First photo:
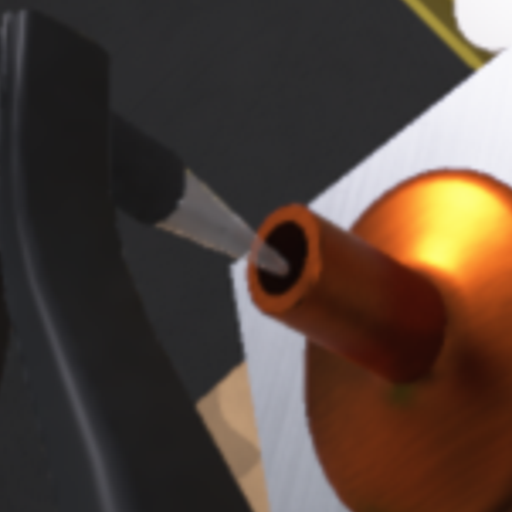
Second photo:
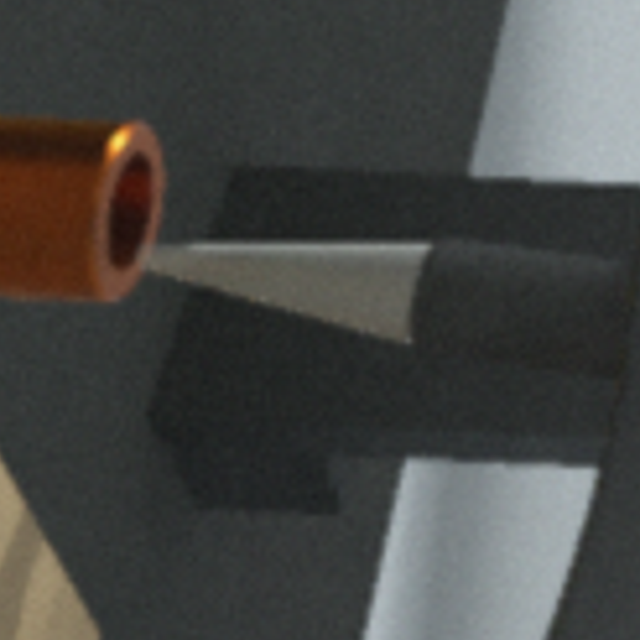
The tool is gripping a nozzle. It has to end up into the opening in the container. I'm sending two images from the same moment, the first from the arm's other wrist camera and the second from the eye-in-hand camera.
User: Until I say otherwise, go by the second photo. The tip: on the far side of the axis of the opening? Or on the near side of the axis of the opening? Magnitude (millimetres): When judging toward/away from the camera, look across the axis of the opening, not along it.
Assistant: near side, 0.8 mm
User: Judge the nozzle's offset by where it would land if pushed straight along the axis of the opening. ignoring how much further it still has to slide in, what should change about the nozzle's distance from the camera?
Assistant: make it farther
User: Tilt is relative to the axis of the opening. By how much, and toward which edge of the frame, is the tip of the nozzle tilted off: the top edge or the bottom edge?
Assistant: 5° toward the top edge
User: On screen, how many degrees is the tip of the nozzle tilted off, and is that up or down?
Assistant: 5°, up
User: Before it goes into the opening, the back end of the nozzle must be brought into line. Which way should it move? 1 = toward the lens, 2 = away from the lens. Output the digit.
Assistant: 1
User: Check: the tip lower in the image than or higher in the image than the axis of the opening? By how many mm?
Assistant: lower, 3.3 mm
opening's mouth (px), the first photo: (281, 257)
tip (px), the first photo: (283, 269)
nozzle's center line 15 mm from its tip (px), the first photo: (202, 216)
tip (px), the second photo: (141, 255)
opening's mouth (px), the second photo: (130, 211)
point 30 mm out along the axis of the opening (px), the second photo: (508, 229)
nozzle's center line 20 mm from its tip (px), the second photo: (395, 290)
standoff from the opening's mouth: 1.7 mm
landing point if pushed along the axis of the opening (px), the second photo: (119, 254)
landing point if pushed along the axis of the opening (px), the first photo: (293, 275)
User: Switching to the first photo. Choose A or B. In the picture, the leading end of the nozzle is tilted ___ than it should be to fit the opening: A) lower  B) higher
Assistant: A
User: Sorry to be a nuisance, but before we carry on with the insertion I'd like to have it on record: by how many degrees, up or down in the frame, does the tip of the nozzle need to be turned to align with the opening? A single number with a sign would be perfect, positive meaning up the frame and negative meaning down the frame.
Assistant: +3°
